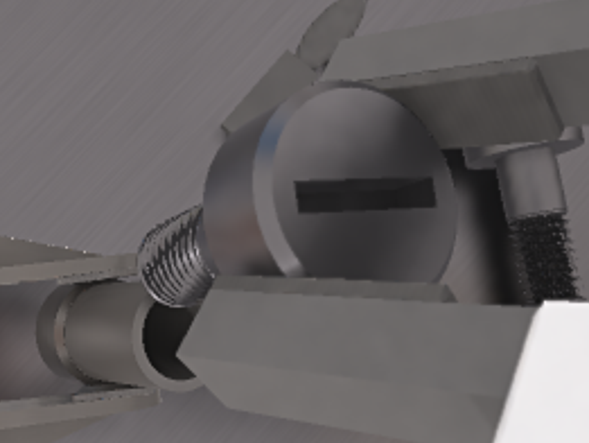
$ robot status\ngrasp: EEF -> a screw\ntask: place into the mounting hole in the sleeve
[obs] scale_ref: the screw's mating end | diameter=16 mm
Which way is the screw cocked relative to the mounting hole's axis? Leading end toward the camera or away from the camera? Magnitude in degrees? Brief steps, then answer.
Leading end at (175, 264)
50 mm back along its center line: (337, 205)
If it were straight, that would be at (370, 247)
The difference has a component of 29.0 px toward the camera
At about 5.92 px/mm, that's 29.0 / 5.92 = 4.9 mm
Its back end leans asin(4.9 / 50) = 6° that way, so its leading end points away from the camera
Answer: away, 6°

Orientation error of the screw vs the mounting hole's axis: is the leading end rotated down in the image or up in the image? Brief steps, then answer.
Leading end at (175, 264)
50 mm back along its center line: (337, 205)
If it were straight, that would be at (370, 247)
The difference has a component of 41.7 px up in the image
At about 7.72 px/mm, that's 41.7 / 7.72 = 5.4 mm
Its back end leans asin(5.4 / 50) = 6° that way, so its leading end points down in the image
Answer: down

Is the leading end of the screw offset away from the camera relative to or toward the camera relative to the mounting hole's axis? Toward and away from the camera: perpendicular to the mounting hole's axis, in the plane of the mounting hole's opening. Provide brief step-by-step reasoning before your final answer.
Leading end at (175, 264), mounting hole at (181, 335)
Gap along the axis ≈ 3.1 mm
Pushed straight in, it lands at (166, 265)
Its miss has a component of 13.2 px toward the camera
Scale that way ≈ 4.75 px/mm
Offset = 13.2 / 4.75 = 2.8 mm
Answer: toward
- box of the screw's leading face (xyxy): [138, 225, 211, 305]
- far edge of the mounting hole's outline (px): (219, 333)
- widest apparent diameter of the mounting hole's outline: 91 px
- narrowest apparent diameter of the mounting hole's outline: 77 px
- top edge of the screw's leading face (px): (172, 224)
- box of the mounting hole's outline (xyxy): [142, 290, 219, 380]
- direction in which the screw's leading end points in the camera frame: [-0.39, 0.18, 0.90]
